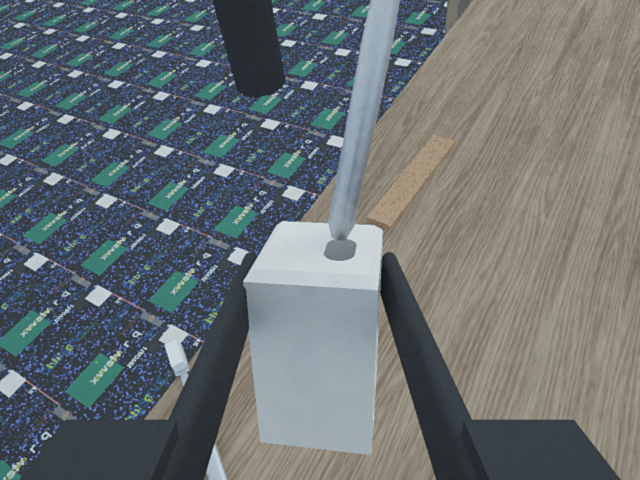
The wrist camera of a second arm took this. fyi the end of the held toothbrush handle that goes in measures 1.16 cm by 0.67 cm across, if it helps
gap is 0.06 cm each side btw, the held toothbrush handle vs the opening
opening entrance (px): (340, 249)
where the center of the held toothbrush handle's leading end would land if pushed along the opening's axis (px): (339, 242)

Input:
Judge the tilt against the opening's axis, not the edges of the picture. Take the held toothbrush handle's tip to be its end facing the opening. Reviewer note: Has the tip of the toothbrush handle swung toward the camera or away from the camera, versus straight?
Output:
The tip has swung 4° toward the camera.

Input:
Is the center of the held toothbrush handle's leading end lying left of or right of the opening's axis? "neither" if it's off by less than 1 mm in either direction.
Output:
neither
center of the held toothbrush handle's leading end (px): (339, 235)
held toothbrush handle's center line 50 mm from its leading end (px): (380, 25)

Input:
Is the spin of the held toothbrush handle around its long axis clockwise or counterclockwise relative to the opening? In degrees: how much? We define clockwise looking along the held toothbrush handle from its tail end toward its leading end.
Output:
counterclockwise, 1 degree

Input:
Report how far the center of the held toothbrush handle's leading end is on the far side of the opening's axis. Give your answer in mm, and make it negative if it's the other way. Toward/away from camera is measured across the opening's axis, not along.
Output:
4.2
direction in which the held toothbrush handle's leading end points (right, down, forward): [-0.17, 0.92, 0.36]

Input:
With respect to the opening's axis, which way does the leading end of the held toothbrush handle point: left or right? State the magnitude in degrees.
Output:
left, 11 degrees
